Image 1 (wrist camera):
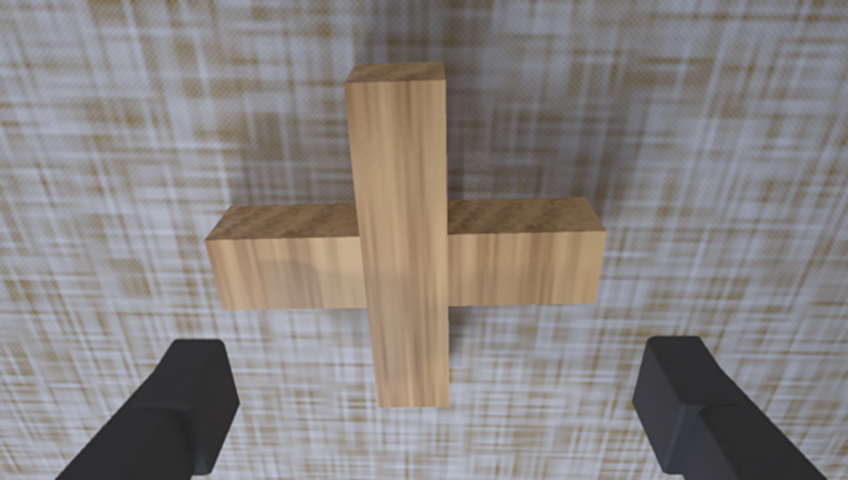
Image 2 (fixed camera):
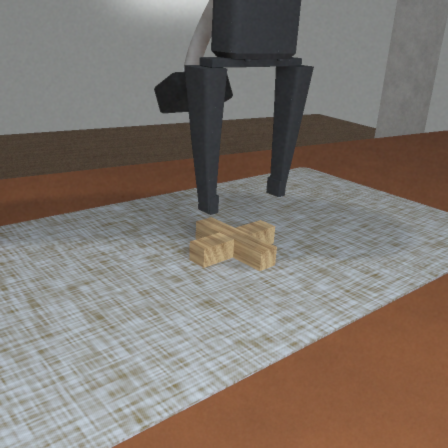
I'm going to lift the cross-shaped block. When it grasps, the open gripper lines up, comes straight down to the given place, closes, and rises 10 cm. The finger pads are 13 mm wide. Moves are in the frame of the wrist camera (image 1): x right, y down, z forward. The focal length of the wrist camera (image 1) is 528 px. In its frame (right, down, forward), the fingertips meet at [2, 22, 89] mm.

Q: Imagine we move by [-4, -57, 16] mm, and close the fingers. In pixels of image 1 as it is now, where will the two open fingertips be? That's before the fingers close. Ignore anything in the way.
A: [240, 69] and [582, 64]

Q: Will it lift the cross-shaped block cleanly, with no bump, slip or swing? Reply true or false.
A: true
